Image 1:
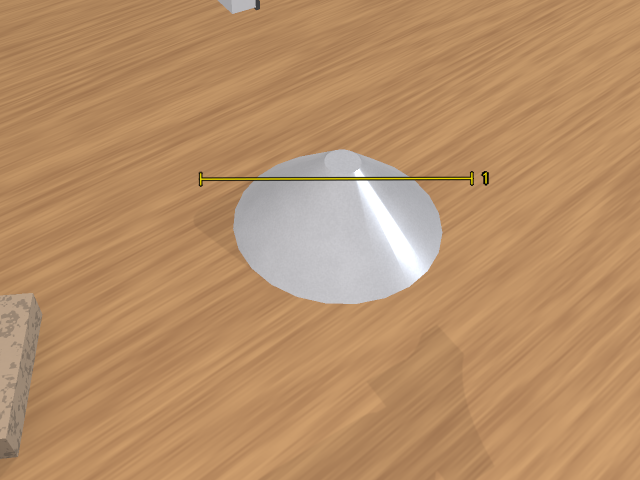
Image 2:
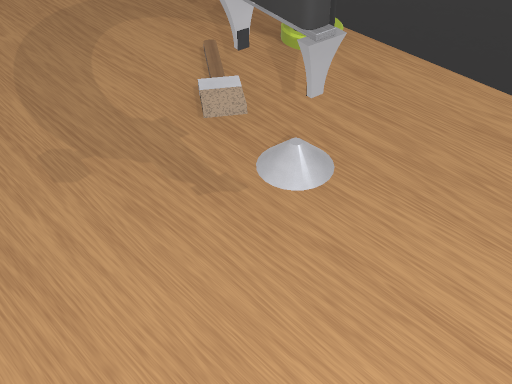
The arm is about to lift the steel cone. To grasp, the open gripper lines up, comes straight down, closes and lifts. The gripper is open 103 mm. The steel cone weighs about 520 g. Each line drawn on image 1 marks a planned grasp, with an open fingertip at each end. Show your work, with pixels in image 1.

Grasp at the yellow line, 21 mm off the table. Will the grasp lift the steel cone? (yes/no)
Open fingertips: (200, 179) and (471, 178)
Way in: clear.
The fingers overlap it by 10 mm from their tips.
They meet a corner or a slope.
That's too steep for friction to hold.
Answer: no
